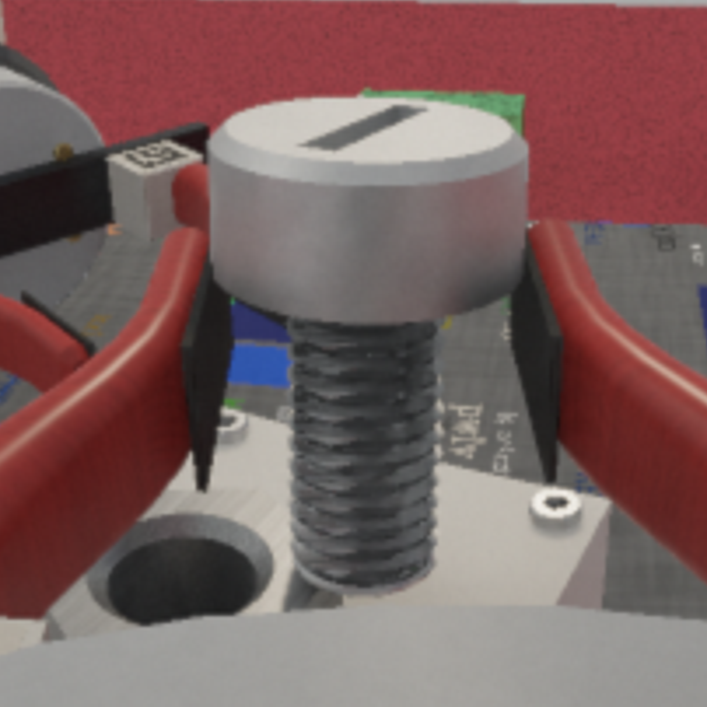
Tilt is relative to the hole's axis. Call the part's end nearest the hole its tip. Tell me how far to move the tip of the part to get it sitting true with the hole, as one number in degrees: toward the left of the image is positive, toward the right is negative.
-3°
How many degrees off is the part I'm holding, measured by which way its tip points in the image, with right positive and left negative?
-3°
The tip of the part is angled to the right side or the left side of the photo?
It is angled to the left side.
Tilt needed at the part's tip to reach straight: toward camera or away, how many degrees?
Away, 5°
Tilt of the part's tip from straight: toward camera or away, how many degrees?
Toward, 5°
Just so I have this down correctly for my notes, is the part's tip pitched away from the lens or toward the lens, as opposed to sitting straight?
Toward
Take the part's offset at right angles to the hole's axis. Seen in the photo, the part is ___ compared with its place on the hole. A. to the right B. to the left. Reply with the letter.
A
